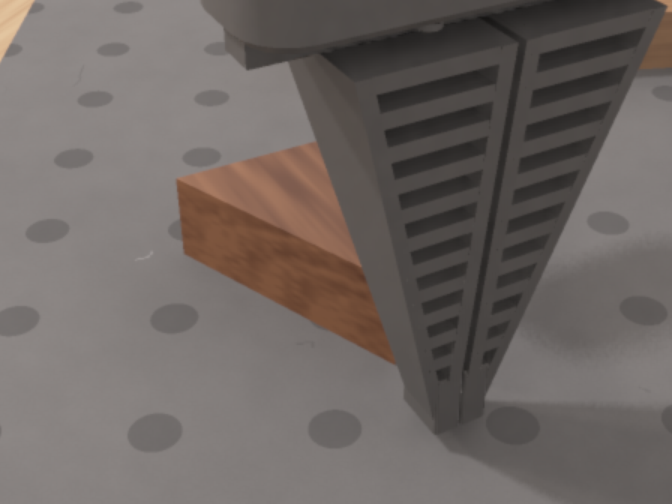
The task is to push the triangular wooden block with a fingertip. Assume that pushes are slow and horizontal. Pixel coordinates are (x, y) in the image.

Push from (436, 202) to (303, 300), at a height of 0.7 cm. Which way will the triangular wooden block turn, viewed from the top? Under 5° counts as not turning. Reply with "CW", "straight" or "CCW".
CW
